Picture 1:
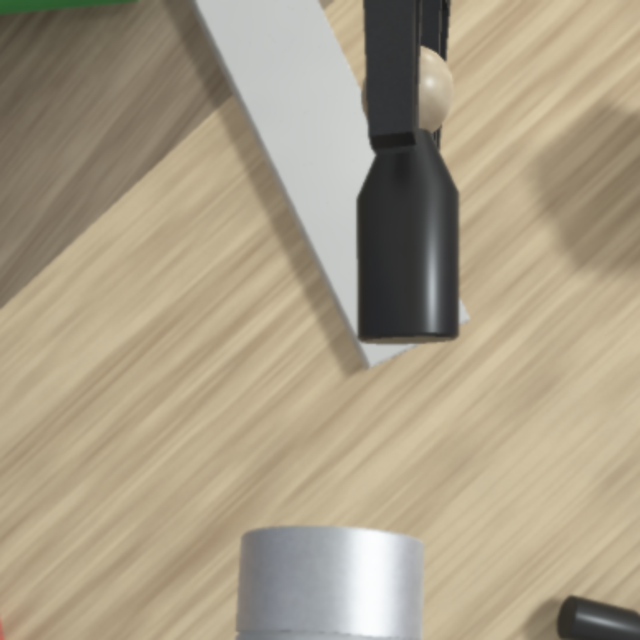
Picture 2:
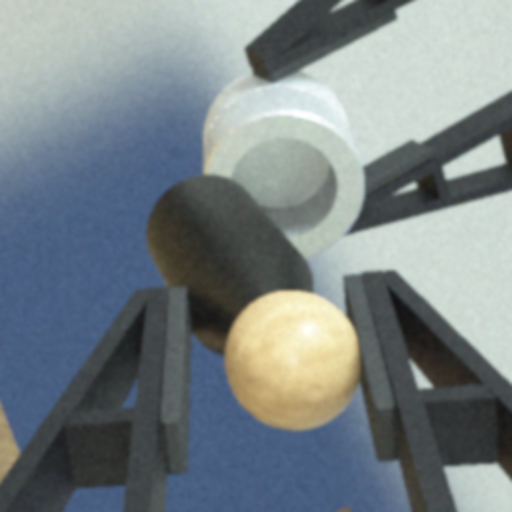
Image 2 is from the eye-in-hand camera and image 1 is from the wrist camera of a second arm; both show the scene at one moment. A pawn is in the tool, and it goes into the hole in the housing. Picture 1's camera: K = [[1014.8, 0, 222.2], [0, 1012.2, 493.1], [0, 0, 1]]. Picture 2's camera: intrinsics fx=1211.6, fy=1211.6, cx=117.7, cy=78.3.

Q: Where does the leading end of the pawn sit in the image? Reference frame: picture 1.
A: (407, 340)

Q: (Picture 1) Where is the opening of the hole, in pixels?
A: (331, 539)

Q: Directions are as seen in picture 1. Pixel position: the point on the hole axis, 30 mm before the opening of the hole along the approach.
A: (341, 315)

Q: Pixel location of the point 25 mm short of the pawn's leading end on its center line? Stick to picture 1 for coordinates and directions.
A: (407, 159)

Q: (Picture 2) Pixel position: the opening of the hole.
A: (283, 188)

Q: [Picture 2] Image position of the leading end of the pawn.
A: (202, 228)

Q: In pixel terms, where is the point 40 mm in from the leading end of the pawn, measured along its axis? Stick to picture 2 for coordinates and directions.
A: (315, 392)

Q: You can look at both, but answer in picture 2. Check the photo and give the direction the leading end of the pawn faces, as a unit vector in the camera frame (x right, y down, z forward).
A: [-0.18, -0.24, 0.95]

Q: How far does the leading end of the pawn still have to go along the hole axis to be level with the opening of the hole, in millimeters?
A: 29.9 mm

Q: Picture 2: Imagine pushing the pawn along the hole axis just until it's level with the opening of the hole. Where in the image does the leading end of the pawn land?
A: (204, 146)

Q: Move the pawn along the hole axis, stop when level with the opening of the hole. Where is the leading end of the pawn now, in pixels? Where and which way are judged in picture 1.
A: (401, 551)

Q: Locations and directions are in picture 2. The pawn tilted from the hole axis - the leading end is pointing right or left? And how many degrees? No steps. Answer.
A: left, 15°

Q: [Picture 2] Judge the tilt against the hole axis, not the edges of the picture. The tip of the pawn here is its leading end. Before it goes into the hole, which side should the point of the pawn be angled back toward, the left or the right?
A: It should be angled back toward the right.

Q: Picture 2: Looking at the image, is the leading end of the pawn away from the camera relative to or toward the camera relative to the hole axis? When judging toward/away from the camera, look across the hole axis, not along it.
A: toward

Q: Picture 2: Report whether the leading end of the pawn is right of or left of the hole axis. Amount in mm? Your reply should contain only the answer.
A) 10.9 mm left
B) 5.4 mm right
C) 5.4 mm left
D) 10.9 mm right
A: A

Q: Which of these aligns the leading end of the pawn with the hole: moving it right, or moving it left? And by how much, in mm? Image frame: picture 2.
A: right, 10.9 mm

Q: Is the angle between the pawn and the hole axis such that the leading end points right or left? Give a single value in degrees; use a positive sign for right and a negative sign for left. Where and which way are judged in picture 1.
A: 2

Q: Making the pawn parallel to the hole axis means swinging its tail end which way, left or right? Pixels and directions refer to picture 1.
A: right
